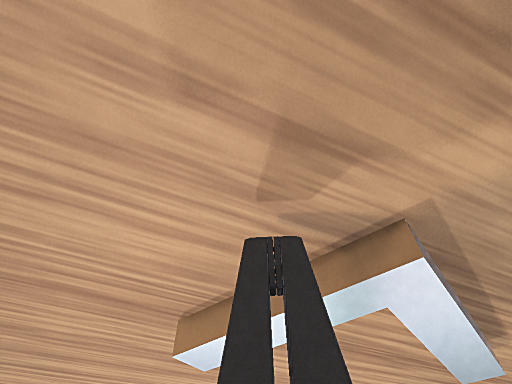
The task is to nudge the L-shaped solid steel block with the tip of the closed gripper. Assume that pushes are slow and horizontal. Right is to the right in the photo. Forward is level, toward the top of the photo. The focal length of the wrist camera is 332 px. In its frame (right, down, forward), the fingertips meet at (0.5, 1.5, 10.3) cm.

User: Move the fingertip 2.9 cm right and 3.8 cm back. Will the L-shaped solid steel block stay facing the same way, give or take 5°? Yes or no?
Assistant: Yes

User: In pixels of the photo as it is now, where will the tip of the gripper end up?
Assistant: (346, 304)
